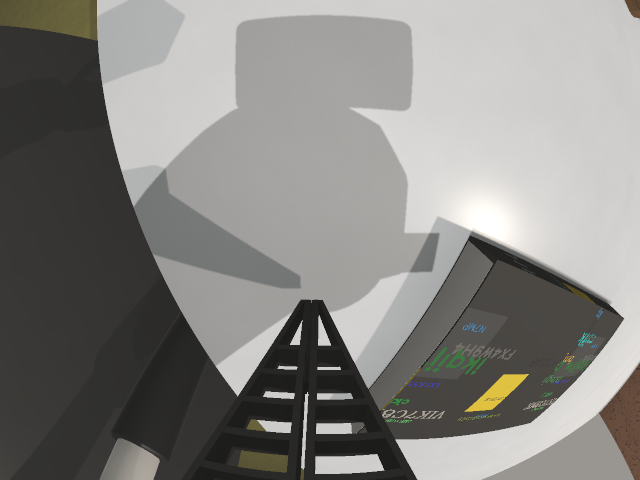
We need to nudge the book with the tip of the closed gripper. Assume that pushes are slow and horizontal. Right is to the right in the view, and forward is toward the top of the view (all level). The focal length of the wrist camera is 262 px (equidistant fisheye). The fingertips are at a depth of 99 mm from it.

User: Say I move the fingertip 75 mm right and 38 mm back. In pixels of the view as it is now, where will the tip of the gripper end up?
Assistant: [457, 356]

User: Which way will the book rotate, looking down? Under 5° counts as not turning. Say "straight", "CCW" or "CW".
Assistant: straight

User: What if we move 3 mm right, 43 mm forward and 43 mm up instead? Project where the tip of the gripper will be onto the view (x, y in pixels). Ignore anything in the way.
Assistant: [316, 261]

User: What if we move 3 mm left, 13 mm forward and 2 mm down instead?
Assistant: [304, 275]

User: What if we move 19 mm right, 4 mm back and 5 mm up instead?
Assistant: [360, 321]

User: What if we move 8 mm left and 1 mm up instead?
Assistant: [292, 306]

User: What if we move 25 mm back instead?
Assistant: [312, 348]
